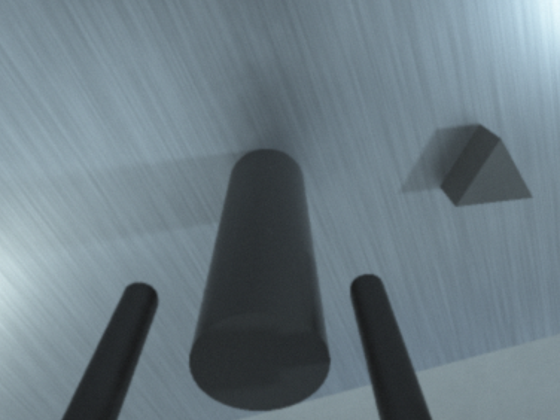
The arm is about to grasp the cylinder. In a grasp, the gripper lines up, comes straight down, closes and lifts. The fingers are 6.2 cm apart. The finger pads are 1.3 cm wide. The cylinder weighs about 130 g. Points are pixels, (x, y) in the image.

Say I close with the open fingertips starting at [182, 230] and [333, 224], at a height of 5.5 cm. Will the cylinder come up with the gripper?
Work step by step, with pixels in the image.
Way in: clear.
The fingers overlap it by 5.7 cm from their tips.
Width at the pads: 3.8 cm
Once gripped, the pads press on it about 5° from head-on.
Weight: about 130 g
Center of mass: [264, 245], 0.9 cm horizontally from the middle of where it's gripped
The pads can hold that.
Answer: Yes
